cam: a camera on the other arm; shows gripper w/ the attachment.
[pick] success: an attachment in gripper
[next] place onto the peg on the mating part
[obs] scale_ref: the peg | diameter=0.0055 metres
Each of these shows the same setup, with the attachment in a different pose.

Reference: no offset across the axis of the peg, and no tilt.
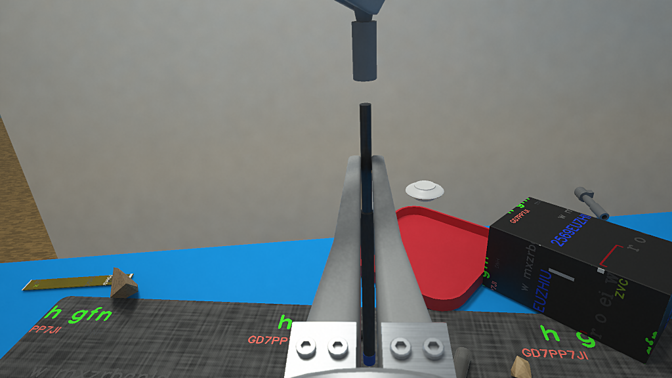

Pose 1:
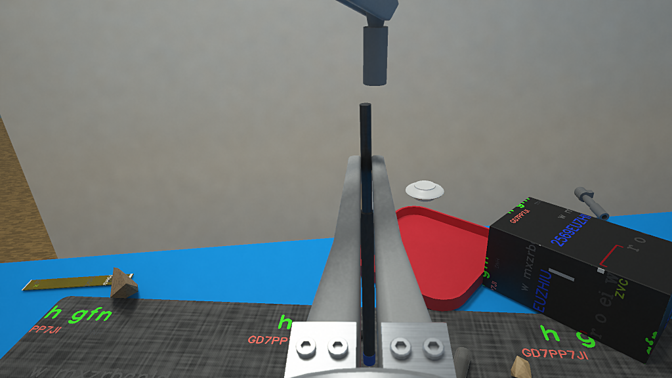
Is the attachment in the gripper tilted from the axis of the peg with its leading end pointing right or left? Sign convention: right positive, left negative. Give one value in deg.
-1.4
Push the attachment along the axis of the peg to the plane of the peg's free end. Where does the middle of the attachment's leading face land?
x=374, y=103

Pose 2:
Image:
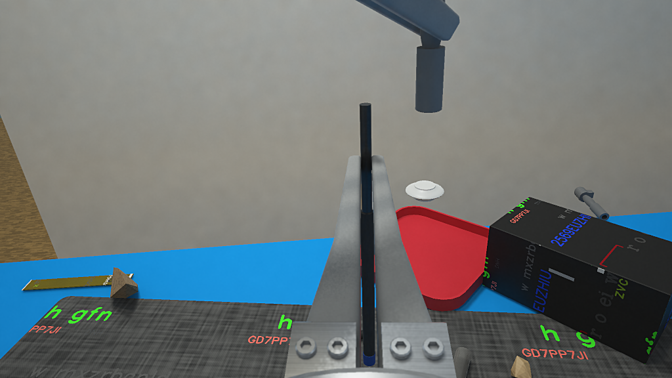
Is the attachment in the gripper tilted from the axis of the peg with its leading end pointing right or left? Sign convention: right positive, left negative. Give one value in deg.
0.5
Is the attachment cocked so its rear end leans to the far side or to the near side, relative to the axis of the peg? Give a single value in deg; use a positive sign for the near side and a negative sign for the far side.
0.6
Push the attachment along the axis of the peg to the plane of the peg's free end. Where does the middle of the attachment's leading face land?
x=428, y=116

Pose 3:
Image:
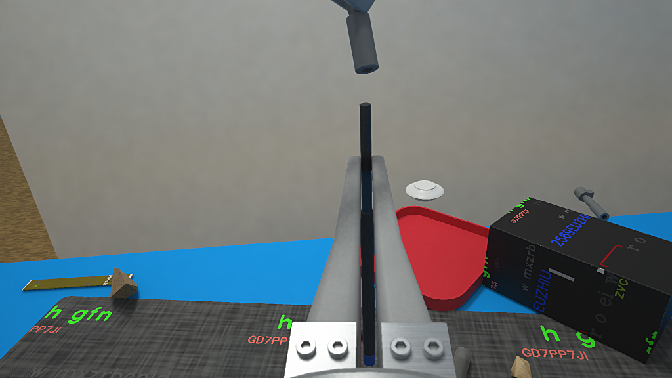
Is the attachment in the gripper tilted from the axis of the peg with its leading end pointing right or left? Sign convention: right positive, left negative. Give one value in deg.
9.1
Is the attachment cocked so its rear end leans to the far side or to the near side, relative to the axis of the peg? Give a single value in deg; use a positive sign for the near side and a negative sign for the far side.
-28.7
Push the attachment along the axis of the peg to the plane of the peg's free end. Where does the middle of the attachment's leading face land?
x=367, y=103

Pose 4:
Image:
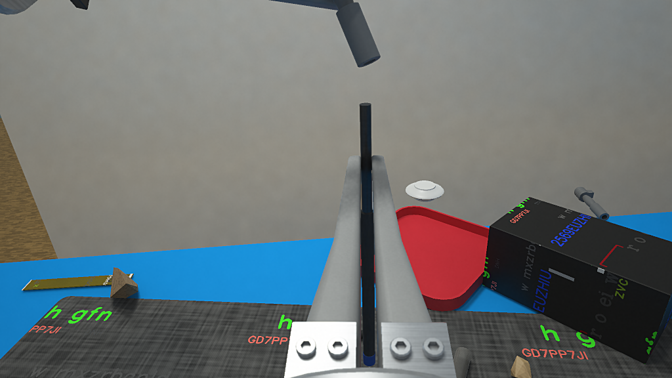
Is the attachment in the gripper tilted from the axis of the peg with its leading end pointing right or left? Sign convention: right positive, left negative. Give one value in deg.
22.0
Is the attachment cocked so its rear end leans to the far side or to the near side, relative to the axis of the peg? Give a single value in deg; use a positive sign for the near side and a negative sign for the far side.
-19.8
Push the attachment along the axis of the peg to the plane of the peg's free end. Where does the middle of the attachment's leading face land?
x=369, y=106

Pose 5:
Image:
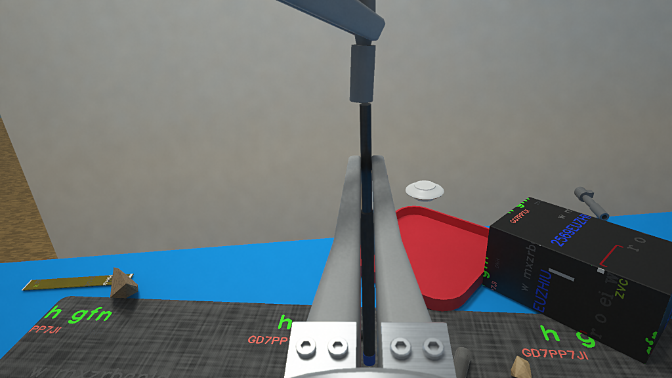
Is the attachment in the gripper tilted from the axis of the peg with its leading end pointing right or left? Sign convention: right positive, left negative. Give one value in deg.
-3.5
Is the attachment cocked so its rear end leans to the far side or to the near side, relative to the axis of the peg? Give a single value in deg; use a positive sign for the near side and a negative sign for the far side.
-4.3
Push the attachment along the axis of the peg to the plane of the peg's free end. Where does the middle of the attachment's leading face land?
x=361, y=104

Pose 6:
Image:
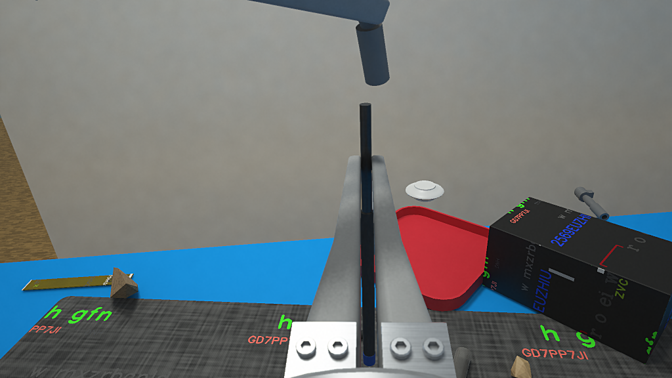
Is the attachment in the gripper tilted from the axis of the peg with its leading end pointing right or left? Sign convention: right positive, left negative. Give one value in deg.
8.2
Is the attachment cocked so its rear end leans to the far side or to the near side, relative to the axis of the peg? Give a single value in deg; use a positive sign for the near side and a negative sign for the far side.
17.8
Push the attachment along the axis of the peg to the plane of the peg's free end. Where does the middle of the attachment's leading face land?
x=377, y=107
